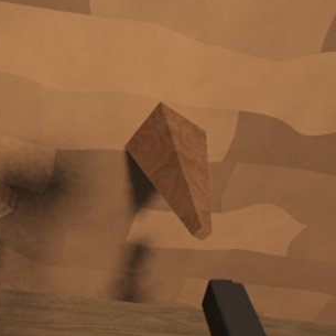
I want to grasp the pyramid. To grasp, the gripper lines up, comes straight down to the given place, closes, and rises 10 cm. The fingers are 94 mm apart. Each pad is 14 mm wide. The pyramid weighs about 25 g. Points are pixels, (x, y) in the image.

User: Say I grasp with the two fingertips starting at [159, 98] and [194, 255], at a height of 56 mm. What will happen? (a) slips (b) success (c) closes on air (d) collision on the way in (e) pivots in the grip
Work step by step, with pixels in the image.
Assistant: Way in: clear.
The fingers overlap it by 26 mm from their tips.
Width at the pads: 20 mm
Once gripped, the pads press on it about 15° from head-on.
Weight: about 25 g
Center of mass: [172, 159], 1 mm horizontally from the middle of where it's gripped
The pads can hold that.
Answer: b
